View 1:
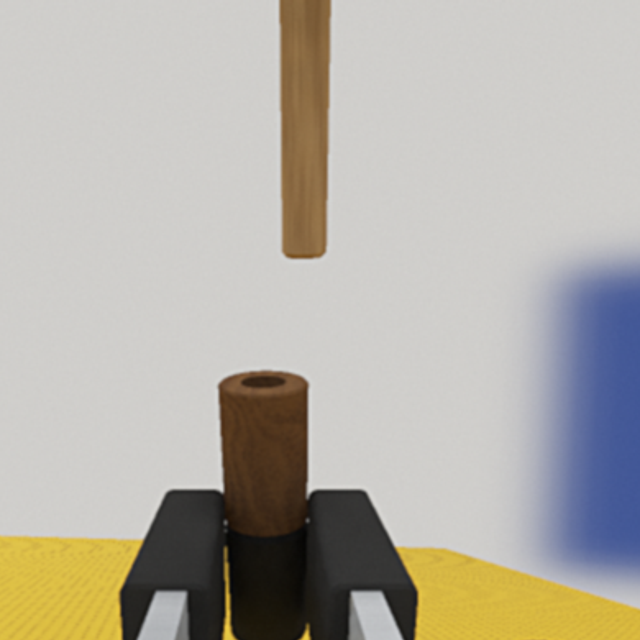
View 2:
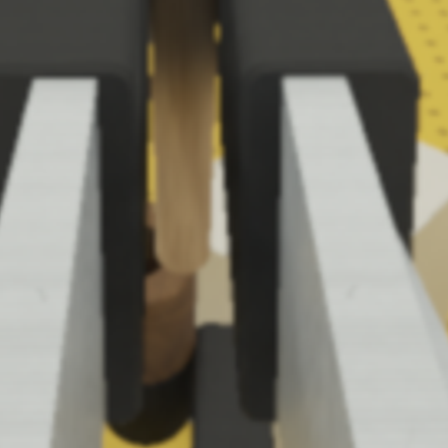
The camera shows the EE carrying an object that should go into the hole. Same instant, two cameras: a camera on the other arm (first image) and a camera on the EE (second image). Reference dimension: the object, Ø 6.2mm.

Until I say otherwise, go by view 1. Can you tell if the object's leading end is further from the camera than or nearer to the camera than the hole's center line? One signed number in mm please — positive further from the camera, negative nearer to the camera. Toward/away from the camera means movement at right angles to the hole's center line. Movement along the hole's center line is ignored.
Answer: -10.1

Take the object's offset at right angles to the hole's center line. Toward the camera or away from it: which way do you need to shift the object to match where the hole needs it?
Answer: Away
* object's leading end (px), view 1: (304, 257)
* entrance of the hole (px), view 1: (263, 381)
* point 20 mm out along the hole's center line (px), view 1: (260, 252)
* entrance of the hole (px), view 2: (139, 250)
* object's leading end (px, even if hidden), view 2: (183, 251)
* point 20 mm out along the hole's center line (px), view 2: (135, 171)
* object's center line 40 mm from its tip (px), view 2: (183, 42)
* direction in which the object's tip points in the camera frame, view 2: [0.01, 0.68, 0.73]
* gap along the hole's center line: 20.2 mm
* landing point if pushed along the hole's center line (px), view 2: (183, 328)
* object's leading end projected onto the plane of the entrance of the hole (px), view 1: (303, 400)

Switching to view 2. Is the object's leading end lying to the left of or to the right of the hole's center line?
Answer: right

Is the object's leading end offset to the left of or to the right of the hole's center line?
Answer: right
